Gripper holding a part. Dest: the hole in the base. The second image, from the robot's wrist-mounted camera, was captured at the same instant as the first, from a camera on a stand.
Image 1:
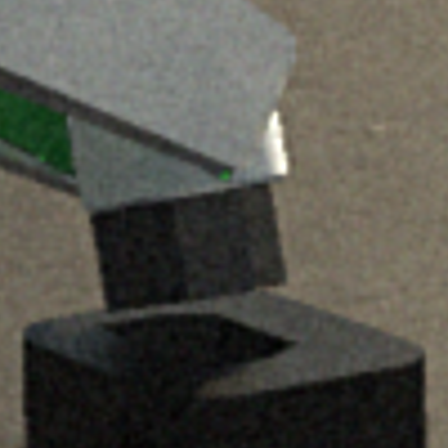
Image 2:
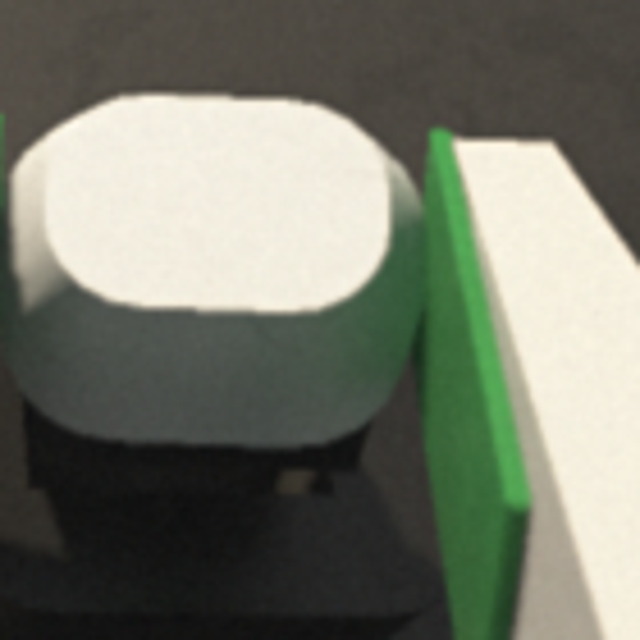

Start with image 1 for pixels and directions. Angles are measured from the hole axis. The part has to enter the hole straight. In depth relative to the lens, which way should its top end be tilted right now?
Toward the lens
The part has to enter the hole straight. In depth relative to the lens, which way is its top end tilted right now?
Away from the lens
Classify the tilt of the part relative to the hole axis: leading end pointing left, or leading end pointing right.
Right
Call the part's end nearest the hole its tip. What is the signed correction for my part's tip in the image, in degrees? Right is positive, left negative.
-8.9°
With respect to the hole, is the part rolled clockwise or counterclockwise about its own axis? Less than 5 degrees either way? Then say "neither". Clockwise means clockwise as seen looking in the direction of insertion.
Clockwise
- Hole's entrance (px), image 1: (203, 337)
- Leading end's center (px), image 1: (202, 297)
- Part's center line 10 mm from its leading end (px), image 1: (186, 205)
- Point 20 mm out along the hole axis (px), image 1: (200, 154)
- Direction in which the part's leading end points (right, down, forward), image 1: [0.17, 0.98, -0.10]
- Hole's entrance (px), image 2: (175, 401)
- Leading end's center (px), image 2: (197, 379)
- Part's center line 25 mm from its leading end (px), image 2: (214, 223)
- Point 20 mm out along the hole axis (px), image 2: (269, 283)
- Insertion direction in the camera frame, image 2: [-0.30, 0.45, 0.84]
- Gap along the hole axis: 4.4 mm
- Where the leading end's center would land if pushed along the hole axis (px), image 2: (178, 403)
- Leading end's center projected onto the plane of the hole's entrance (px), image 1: (203, 338)
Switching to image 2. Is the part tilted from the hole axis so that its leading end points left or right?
Right
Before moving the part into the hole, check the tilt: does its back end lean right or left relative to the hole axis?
Left
